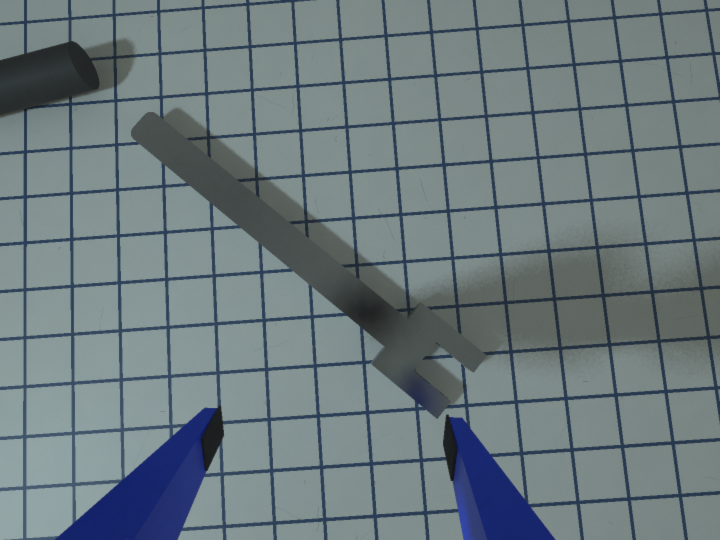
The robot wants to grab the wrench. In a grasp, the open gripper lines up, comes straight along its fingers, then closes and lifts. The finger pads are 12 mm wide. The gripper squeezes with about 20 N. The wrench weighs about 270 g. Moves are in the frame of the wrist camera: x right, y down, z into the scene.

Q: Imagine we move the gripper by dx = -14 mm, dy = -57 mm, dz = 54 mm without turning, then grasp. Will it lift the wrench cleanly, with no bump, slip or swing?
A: No.
